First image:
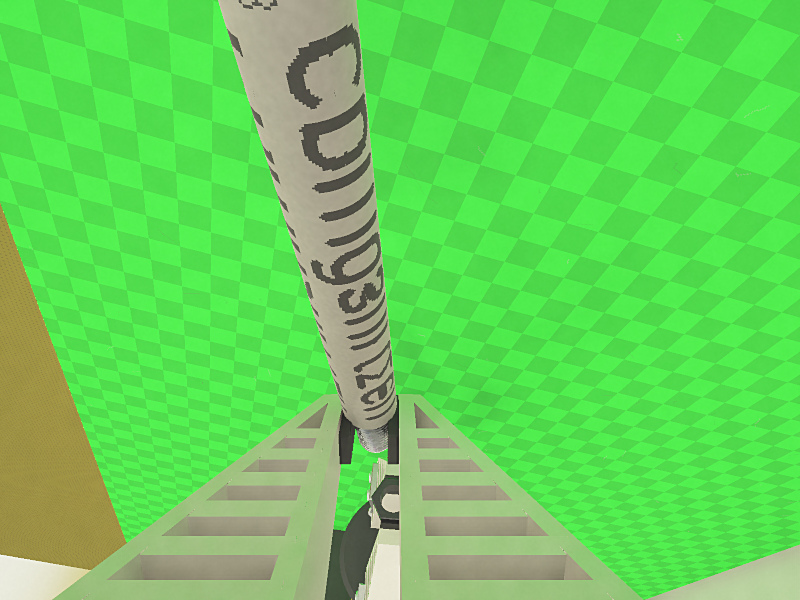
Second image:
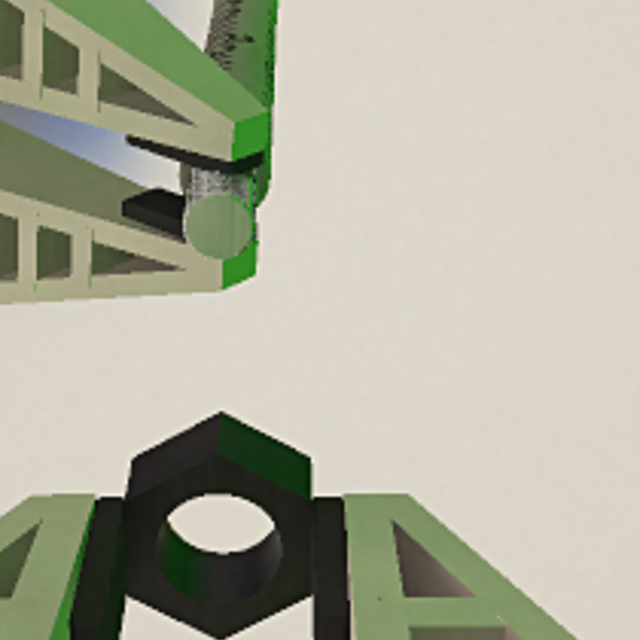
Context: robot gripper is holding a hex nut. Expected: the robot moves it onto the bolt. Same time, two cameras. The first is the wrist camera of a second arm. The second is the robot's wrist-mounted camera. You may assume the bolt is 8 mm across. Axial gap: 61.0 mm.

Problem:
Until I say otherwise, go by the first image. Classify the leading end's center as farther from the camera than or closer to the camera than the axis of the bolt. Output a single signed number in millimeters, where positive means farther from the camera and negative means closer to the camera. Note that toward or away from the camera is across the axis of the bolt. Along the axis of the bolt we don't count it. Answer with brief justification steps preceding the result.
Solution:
The first image: leading end at (393, 498), bolt at (376, 436)
The second image: leading end at (222, 501), bolt at (218, 227)
Let g be the gap along the axis, d the offset away from the first image's camera, and s the offset to the right in the first image
s ≈ 1.5 mm
In the first image it looks 20.1 mm out along the axis: 0.37 g - 0.93 d + 0.02 s = 20.1
In the second image it looks 19.7 mm out along the axis: 0.34 g + 0.14 d - 0.93 s = 19.7
Solving: g = 60.9 mm, d = 2.7 mm
So: +2.7
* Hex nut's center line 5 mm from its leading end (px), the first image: (394, 502)
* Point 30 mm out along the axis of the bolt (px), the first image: (384, 477)
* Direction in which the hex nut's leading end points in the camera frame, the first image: [-0.04, -0.58, -0.82]
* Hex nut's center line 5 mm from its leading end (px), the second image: (220, 536)
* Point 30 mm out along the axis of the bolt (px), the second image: (204, 339)
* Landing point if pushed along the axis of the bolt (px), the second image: (245, 220)
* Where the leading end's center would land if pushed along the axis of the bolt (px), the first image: (380, 424)
